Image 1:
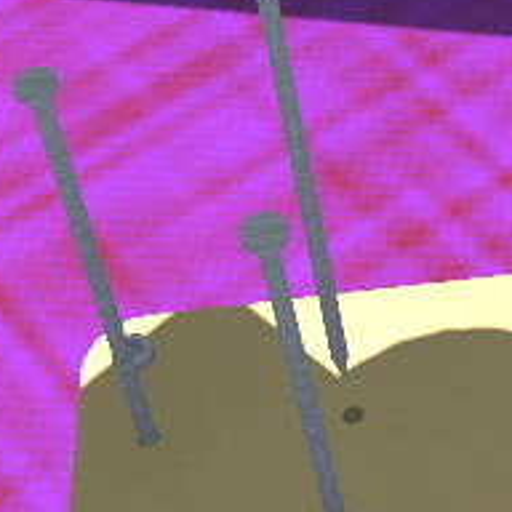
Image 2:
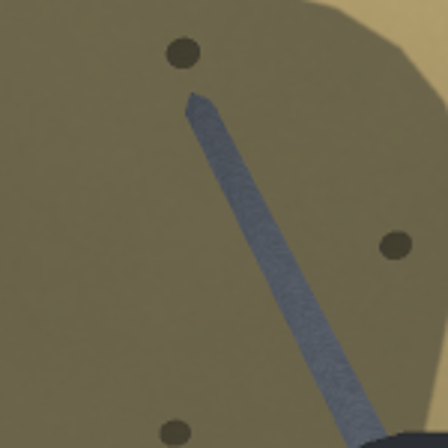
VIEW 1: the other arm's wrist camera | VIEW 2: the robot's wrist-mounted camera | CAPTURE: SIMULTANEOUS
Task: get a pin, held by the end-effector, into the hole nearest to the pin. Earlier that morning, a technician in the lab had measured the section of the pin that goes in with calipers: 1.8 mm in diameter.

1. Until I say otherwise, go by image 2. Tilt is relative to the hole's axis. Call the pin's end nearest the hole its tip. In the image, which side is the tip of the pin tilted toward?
Left

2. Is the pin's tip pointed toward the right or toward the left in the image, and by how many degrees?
Toward the left, 6°

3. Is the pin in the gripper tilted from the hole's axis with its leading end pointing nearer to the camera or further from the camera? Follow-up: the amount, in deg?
further, 4°

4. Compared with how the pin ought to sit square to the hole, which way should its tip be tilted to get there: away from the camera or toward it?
Toward it
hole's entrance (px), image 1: [353, 415]
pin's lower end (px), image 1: [343, 377]
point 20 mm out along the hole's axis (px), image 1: [322, 283]
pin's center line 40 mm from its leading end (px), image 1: [278, 54]
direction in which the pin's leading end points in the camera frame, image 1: [0.11, 0.82, 0.56]
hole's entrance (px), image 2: [183, 53]
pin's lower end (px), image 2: [191, 94]
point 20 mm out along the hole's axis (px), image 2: [215, 204]
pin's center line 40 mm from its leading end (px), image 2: [351, 408]
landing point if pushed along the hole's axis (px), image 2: [183, 53]
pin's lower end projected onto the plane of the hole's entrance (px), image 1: [352, 415]
